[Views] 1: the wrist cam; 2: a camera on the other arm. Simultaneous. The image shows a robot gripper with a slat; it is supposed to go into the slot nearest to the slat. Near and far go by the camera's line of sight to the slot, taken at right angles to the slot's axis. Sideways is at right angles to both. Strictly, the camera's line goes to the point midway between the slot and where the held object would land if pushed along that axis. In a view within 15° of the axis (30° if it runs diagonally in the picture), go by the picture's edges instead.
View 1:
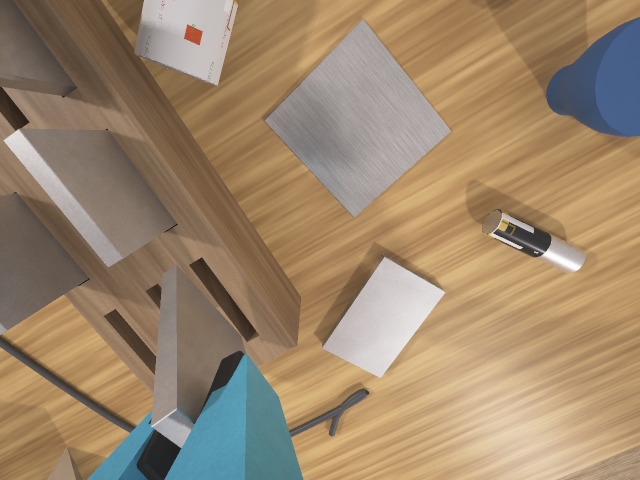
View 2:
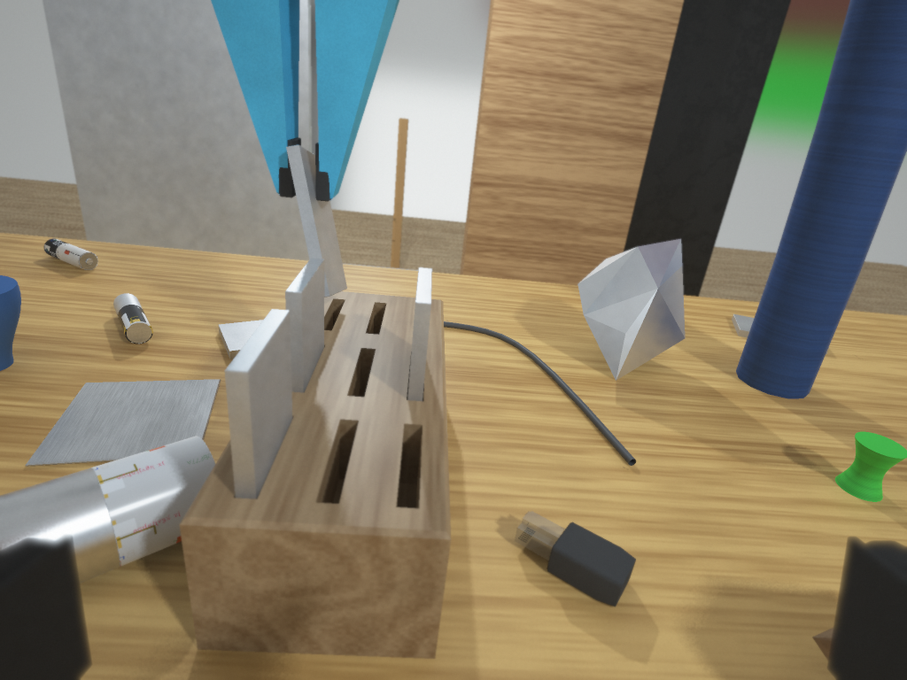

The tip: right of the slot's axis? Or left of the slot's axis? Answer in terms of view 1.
left
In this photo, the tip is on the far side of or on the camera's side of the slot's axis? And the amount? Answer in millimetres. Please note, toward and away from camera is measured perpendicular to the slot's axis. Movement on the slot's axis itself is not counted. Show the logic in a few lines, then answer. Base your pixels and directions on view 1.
View 1: tip at (205, 307), slot at (225, 301)
View 2: tip at (333, 293), slot at (332, 313)
Let g be the gap along the axis, d the offset away from view 1's camera, and s the offset to the right in view 1
s ≈ -5.5 mm
In view 1 it looks 4.9 mm out along the axis: 0.5 g + 0.87 d + 0.03 s = 4.9
In view 2 it looks 9.6 mm out along the axis: 0.92 g + 0.12 d + 0.36 s = 9.6
Solving: g = 12.8 mm, d = -1.5 mm
=> camera's side, 1.5 mm
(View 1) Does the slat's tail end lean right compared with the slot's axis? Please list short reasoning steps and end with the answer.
Tip at (205, 307)
30 mm back along its center line: (212, 360)
If it were straight, that would be at (173, 357)
The difference has a component of 35.5 px right
At about 3.51 px/mm, that's 35.5 / 3.51 = 10.1 mm
Its tail end leans asin(10.1 / 30) = 20° that way, so its tip points left
=> yes
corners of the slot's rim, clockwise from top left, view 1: (188, 264), (201, 257), (259, 335), (247, 342)
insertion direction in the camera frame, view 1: [-0.01, -0.28, 0.96]
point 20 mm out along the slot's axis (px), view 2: (333, 274)
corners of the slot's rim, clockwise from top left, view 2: (333, 298), (345, 299), (331, 330), (317, 329)
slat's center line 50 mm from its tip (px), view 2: (311, 184)
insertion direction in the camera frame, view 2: [-0.10, 0.90, 0.41]
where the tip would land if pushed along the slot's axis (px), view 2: (333, 318)
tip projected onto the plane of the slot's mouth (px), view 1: (214, 292)
